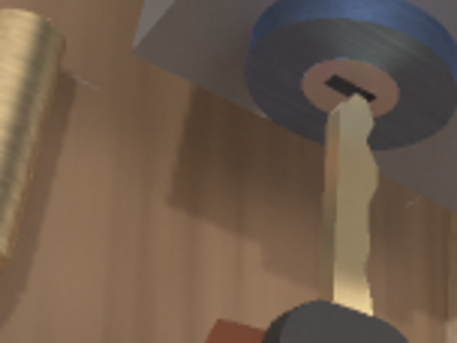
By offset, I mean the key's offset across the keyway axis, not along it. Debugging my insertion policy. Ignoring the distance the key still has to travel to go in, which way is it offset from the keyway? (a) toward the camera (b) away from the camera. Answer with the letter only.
a

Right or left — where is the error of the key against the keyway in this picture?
Right

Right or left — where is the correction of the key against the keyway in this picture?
Left

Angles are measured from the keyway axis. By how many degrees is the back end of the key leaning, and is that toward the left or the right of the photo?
6°, toward the right.
